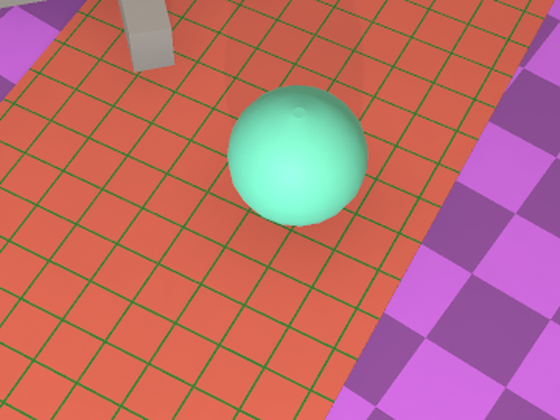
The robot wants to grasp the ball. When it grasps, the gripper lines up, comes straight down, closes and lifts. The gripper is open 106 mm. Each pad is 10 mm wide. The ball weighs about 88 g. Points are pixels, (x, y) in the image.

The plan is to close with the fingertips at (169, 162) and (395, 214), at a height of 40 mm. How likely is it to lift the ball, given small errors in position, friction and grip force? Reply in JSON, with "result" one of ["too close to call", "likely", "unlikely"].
{"result": "too close to call"}
